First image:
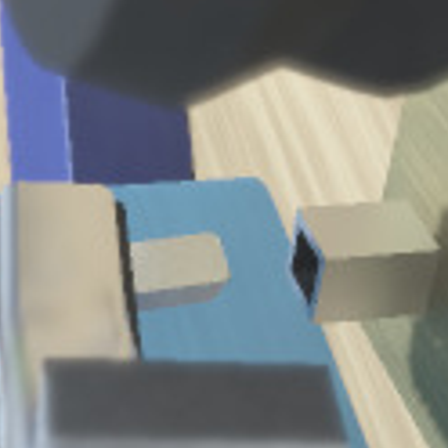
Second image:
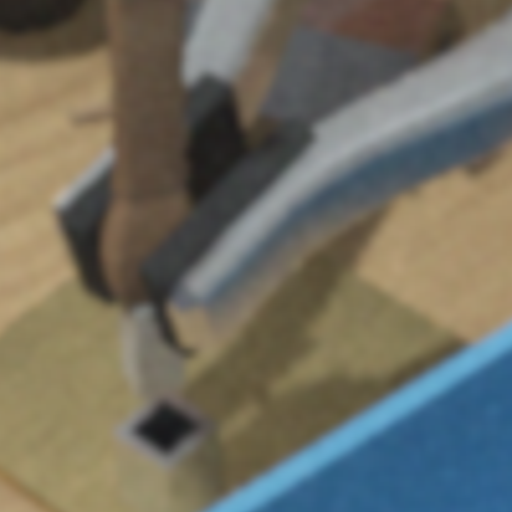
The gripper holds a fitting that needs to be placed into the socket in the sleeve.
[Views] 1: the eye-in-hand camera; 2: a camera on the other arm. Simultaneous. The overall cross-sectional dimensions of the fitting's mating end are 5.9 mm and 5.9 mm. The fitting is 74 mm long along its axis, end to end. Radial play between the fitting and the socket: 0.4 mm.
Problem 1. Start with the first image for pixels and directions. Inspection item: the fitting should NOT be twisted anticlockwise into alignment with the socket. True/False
False
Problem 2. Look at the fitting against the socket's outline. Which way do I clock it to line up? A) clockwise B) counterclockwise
B
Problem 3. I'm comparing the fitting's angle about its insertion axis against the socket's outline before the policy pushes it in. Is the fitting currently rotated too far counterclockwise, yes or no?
No.
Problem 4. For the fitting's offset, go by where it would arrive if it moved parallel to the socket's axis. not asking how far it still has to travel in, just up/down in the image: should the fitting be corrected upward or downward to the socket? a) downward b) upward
a
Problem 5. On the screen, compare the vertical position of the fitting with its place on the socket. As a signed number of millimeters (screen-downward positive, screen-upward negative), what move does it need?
+0.8 mm
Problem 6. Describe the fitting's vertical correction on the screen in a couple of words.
Move it down
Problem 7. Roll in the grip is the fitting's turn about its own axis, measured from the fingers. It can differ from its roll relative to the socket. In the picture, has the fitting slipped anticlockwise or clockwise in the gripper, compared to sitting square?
clockwise
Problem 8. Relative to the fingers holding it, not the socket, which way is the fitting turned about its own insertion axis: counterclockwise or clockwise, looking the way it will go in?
Clockwise
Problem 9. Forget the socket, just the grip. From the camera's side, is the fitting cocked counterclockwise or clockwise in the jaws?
clockwise
